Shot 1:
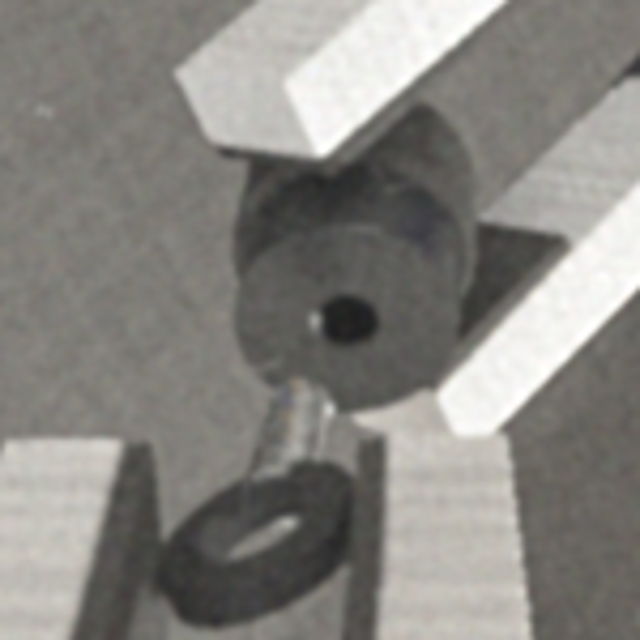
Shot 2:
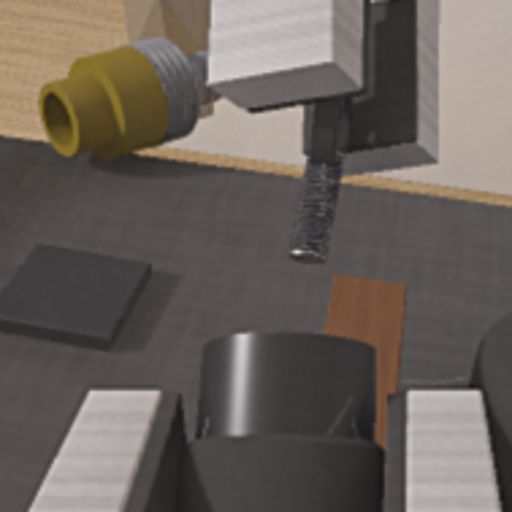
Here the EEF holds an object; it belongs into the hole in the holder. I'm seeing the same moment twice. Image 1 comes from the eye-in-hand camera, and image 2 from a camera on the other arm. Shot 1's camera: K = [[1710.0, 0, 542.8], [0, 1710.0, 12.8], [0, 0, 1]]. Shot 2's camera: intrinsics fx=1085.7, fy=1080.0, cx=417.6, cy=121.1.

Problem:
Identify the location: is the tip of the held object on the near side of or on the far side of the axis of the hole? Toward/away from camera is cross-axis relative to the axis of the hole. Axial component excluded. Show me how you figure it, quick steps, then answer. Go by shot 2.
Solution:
Shot 2: tip at (306, 258), hole at (290, 350)
Shot 1: tip at (301, 404), hole at (347, 322)
Let g be the gap along the axis, d the offset away from shot 2's camera, and s the offset to the right in shot 2
s ≈ 1.5 mm
In shot 2 it looks 11.0 mm out along the axis: 0.98 g - 0.19 d = 11.0
In shot 1 it looks -3.0 mm across the axis (right is positive): -0.83 d - 0.56 s = -3.0
Solving: g = 11.7 mm, d = 2.6 mm
Final answer: far side
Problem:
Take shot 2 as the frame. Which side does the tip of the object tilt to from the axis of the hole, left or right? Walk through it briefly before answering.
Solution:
Tip at (306, 258)
20 mm back along its center line: (334, 111)
If it were straight, that would be at (313, 109)
The difference has a component of 21.8 px right
At about 7.78 px/mm, that's 21.8 / 7.78 = 2.8 mm
Its rear end leans asin(2.8 / 20) = 8° that way, so its tip points left
Final answer: left
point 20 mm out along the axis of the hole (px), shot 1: (331, 470)
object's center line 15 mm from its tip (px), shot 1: (270, 508)
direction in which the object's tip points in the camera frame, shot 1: [0.01, -0.29, 0.96]
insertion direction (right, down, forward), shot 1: [-0.04, -0.41, 0.91]
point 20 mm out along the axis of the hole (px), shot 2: (297, 187)
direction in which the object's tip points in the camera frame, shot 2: [-0.14, 0.91, -0.40]
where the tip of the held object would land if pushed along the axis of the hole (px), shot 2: (302, 355)
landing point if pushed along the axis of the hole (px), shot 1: (312, 321)
